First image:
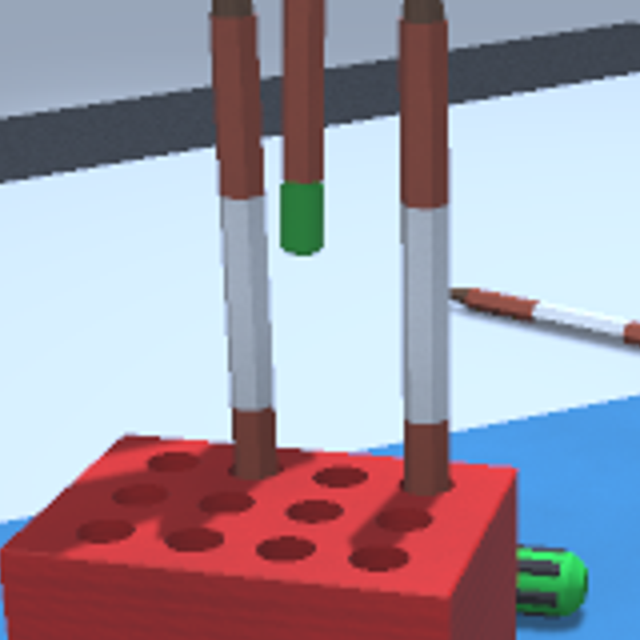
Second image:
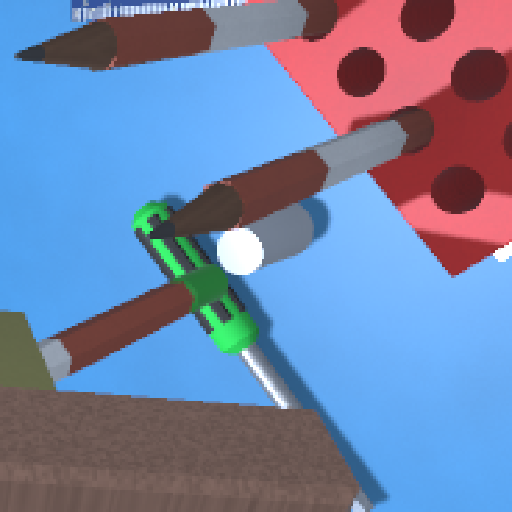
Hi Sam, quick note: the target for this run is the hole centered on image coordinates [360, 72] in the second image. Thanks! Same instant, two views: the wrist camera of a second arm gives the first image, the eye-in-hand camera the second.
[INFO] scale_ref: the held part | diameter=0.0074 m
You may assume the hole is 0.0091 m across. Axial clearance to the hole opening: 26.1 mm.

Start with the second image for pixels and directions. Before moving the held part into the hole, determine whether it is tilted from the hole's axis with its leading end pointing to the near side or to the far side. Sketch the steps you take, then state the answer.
If it were straight, the held part would be seen about 33° from end-on
It's seen about 36° from end-on
Its back end leans 36 - 33 = 3° to the far side, so its leading end points to the near side
So: Near side
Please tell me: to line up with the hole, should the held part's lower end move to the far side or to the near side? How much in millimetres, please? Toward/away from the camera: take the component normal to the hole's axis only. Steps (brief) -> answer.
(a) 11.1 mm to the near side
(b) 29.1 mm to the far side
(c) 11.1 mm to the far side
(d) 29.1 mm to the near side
The second image: leading end at (214, 280), hole at (360, 72)
The first image: leading end at (301, 252), hole at (340, 476)
Let g be the gap along the axis, d the offset away from the second image's camera, and s the offset downward in the second image
s ≈ 26.8 mm
In the second image it looks 31.0 mm out along the axis: 0.35 g + 0.92 d - 0.19 s = 31.0
In the first image it looks 39.1 mm out along the axis: 0.92 g + 0.31 d + 0.21 s = 39.1
Solving: g = 26.6 mm, d = 29.1 mm
So: d
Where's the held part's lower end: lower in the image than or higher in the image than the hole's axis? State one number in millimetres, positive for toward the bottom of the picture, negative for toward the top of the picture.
26.8
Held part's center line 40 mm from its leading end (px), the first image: (303, 11)
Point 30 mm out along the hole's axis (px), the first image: (335, 296)
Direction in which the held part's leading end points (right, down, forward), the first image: [-0.03, 0.92, 0.39]
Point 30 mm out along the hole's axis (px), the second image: (291, 90)
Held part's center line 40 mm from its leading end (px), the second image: (84, 344)
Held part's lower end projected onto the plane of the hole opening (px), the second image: (273, 249)
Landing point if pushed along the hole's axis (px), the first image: (307, 394)
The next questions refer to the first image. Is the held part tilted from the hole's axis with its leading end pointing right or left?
Left
